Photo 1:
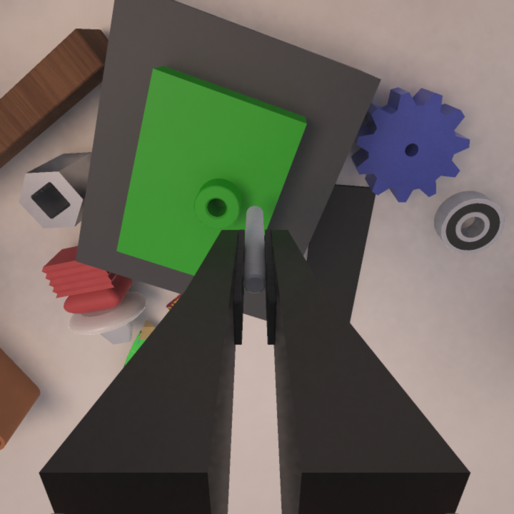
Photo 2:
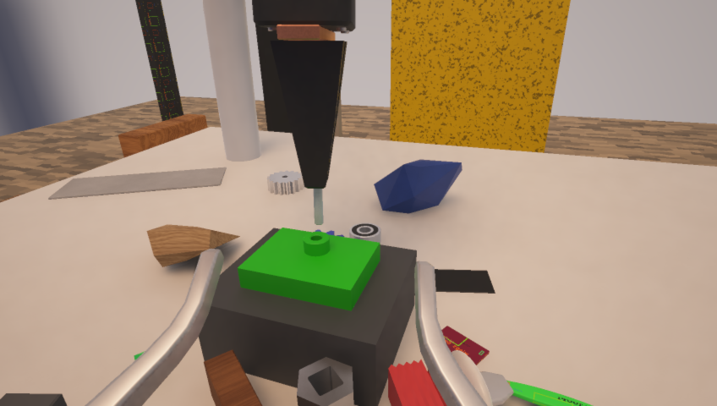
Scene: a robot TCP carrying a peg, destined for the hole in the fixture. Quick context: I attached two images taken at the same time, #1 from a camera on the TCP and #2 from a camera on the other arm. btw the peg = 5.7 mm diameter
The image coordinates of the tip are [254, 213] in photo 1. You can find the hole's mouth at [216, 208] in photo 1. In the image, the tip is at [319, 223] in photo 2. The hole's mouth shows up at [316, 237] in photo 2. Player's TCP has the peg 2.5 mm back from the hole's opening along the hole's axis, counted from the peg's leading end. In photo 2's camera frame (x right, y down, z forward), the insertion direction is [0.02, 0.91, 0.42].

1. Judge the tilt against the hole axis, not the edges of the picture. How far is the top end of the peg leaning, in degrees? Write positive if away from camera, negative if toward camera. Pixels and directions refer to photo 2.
+3.5°
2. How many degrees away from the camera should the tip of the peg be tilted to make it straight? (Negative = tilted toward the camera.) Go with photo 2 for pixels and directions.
3.5°
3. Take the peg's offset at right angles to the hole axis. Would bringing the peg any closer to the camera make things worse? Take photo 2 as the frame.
No
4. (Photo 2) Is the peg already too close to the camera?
No
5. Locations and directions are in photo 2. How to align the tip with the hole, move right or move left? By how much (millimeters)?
Left, 2 mm
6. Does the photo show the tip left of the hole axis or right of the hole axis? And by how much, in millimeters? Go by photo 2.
Right, 2 mm
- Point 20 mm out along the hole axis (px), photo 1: [207, 231]
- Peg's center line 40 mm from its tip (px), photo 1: [254, 273]
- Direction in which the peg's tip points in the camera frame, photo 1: [0.00, -0.48, 0.88]
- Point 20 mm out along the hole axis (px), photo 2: [314, 207]
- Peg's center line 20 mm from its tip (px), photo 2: [317, 194]
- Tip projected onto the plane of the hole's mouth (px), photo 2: [319, 227]
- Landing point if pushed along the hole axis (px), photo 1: [255, 210]
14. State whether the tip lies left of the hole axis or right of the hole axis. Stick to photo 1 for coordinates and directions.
Right
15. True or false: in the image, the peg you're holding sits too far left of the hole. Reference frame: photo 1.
False
